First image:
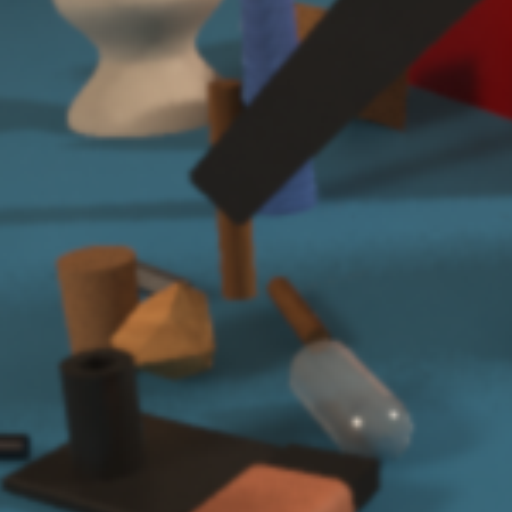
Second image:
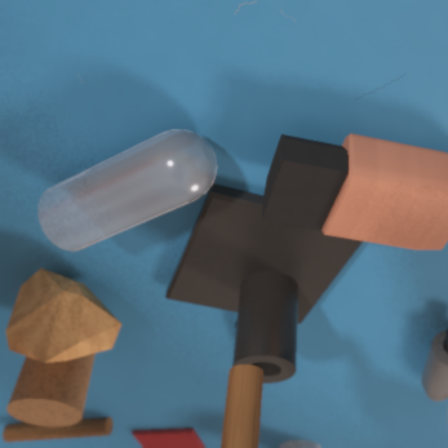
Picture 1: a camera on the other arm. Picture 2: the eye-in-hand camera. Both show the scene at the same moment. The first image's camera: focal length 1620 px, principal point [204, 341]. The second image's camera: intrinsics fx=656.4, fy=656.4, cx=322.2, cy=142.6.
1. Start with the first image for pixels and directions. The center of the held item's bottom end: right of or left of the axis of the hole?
Right

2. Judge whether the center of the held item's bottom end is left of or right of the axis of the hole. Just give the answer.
Right

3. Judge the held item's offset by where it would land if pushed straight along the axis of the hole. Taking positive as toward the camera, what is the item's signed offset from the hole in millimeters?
+11.3 mm

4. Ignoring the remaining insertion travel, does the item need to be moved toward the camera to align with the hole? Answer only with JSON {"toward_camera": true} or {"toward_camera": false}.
{"toward_camera": false}
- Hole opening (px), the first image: [96, 362]
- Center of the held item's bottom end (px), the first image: [239, 294]
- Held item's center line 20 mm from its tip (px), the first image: [232, 199]
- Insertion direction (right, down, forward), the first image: [0.10, 0.93, 0.36]
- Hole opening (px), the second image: [264, 369]
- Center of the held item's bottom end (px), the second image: [246, 372]
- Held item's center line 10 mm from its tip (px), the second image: [241, 422]
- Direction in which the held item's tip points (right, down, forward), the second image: [0.01, -0.71, 0.70]
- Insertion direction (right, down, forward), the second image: [0.00, -0.73, 0.69]
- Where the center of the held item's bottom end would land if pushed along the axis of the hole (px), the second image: [252, 303]
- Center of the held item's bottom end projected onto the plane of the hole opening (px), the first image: [246, 365]
